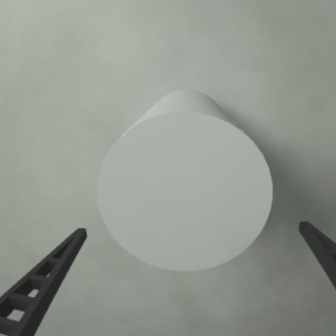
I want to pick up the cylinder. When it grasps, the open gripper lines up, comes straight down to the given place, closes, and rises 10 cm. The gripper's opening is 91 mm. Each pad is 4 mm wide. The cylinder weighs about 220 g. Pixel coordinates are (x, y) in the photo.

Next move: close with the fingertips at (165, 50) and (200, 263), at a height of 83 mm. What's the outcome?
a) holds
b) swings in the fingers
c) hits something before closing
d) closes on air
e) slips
a
